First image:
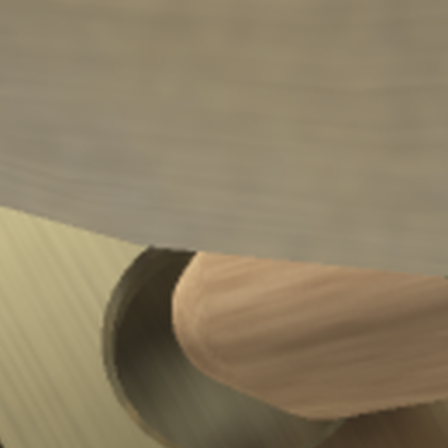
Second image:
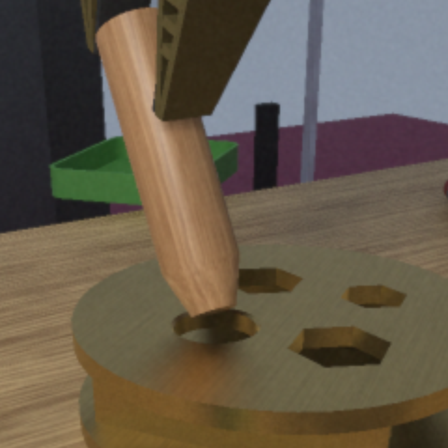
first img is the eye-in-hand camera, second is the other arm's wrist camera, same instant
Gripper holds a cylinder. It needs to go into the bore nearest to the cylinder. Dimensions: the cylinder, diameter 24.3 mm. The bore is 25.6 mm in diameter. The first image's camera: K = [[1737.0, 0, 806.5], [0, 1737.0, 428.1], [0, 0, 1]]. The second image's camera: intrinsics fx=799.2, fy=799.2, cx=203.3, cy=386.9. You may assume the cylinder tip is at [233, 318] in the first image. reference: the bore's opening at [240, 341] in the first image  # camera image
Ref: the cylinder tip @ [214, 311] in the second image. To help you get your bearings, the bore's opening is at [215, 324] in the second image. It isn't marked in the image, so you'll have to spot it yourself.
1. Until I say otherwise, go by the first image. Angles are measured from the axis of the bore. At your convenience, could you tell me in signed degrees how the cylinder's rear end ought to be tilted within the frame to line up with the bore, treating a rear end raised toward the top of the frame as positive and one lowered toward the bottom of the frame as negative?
+2°

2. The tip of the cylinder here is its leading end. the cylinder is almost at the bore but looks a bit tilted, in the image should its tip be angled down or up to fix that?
its tip should be angled down.
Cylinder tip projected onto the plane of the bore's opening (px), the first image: [233, 330]
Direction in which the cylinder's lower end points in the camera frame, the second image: [0.27, 0.96, 0.00]
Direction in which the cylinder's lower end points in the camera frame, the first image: [-0.77, 0.11, 0.63]
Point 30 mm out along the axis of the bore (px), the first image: [245, 256]
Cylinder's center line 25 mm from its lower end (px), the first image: [380, 280]
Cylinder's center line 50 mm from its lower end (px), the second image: [169, 151]

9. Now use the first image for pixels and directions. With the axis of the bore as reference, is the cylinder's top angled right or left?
Right

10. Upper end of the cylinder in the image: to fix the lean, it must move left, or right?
left
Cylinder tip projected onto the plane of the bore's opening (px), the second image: [214, 326]
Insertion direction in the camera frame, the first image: [-0.32, 0.21, 0.92]
